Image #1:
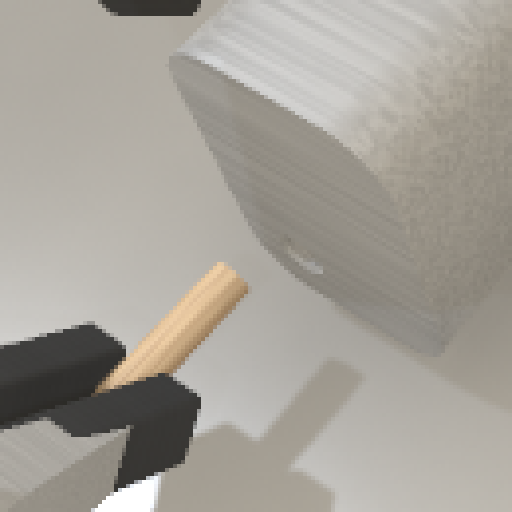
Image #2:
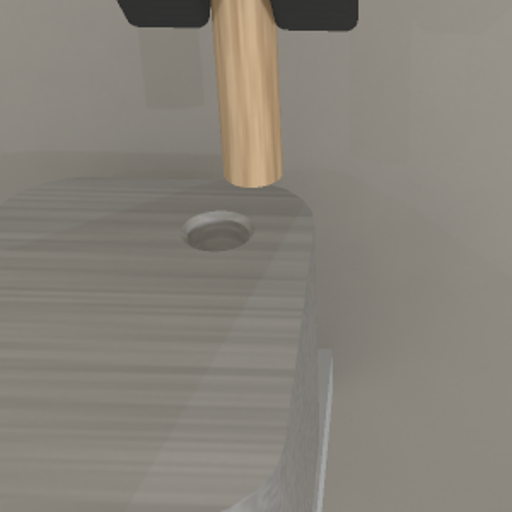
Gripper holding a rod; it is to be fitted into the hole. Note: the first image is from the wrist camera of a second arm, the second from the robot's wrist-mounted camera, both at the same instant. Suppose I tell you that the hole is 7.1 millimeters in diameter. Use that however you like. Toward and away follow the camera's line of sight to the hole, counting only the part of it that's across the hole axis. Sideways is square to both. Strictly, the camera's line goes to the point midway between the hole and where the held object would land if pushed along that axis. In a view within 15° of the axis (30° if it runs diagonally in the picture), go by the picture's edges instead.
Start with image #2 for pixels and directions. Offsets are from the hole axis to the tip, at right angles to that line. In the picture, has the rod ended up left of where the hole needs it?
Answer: No
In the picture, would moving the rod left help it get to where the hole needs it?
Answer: Yes
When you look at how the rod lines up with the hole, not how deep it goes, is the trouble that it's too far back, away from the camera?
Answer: No
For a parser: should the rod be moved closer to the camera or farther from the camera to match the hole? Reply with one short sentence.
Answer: It should be moved farther from the camera.
